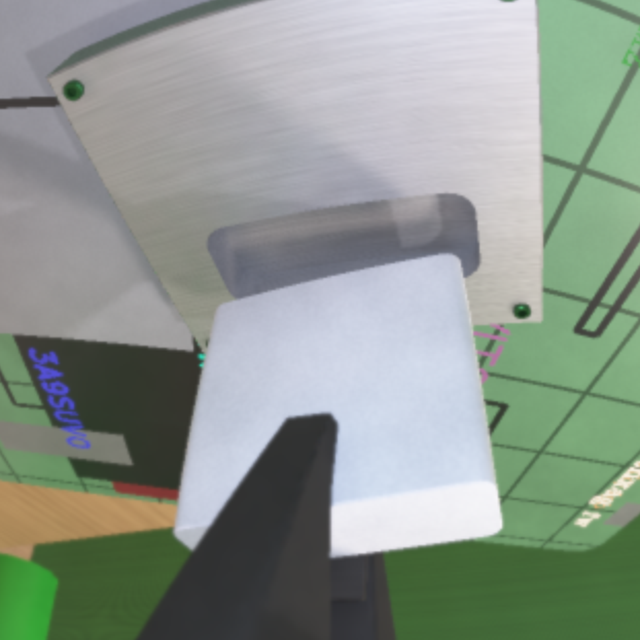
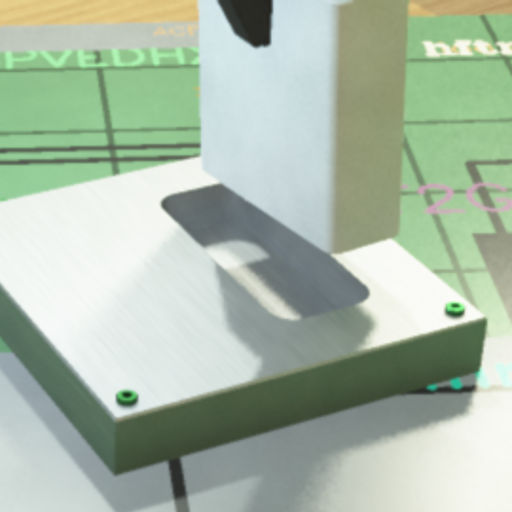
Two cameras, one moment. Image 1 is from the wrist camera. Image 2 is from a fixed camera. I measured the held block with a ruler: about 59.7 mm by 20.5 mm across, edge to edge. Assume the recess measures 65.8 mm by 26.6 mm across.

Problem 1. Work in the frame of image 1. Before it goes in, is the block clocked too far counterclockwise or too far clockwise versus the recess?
counterclockwise
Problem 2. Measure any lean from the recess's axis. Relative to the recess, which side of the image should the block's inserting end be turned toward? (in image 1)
Right
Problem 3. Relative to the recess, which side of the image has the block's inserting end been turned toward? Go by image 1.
Left
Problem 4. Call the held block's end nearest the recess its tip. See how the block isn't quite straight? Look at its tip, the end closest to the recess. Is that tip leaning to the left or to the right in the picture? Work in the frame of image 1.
Left
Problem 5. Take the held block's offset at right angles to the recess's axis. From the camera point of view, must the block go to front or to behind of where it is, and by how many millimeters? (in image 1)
To front, 8.4 mm
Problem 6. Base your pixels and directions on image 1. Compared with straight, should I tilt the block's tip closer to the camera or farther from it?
Closer to the camera.
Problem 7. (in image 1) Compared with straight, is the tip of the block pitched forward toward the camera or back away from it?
The tip is pitched back away from the camera.
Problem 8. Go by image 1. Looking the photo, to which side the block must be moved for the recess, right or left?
Left
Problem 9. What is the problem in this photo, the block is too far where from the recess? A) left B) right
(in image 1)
B
